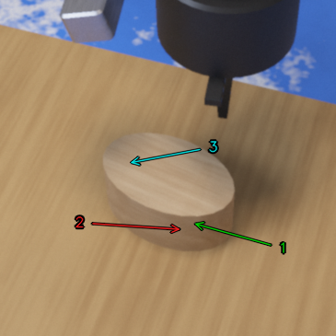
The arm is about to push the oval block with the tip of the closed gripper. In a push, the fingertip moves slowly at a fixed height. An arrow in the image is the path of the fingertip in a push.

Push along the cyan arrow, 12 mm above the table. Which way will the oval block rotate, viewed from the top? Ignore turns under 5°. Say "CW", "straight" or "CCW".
CCW
